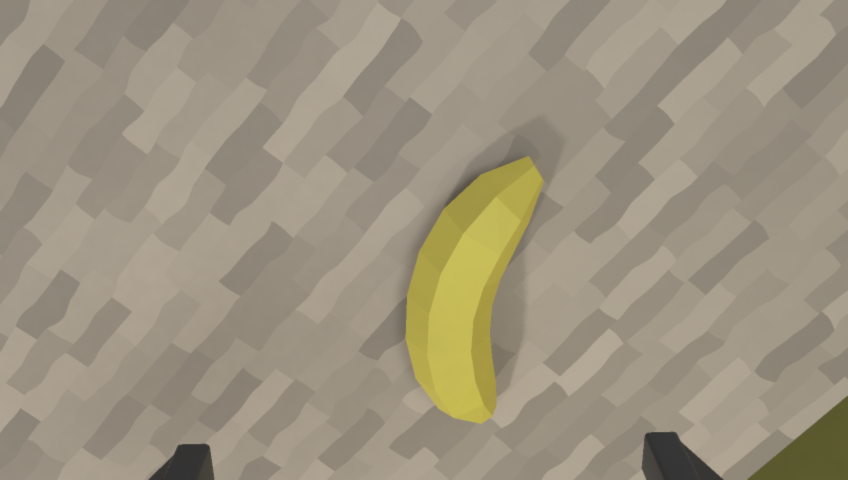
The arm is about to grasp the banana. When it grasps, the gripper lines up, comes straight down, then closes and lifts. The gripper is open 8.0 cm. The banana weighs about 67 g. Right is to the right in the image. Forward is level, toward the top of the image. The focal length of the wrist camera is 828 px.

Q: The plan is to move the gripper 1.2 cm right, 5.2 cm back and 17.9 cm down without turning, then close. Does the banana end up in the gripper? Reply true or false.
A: true

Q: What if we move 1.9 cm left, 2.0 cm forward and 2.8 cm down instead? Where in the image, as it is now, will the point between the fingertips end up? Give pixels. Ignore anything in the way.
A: (333, 295)

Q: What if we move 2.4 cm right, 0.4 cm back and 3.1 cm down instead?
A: (535, 387)

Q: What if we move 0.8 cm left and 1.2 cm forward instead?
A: (385, 402)
